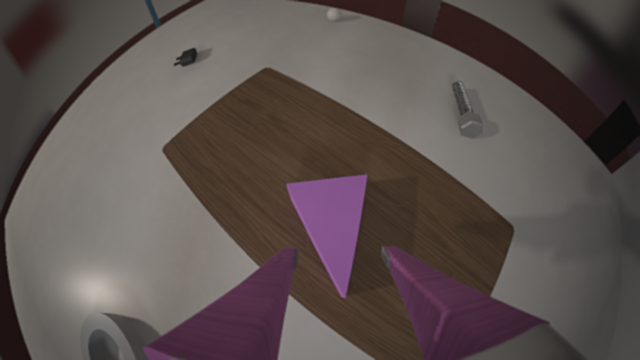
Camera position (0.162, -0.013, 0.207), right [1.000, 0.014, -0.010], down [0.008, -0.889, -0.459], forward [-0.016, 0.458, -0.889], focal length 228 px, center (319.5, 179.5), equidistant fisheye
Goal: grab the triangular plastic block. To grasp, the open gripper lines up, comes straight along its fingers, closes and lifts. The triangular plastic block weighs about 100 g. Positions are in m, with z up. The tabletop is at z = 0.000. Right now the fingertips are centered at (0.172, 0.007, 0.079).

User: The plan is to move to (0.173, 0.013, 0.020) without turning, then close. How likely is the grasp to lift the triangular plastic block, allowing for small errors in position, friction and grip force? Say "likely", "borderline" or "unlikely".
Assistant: likely

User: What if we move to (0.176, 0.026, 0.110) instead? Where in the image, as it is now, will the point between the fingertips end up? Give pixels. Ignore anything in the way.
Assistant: (352, 200)
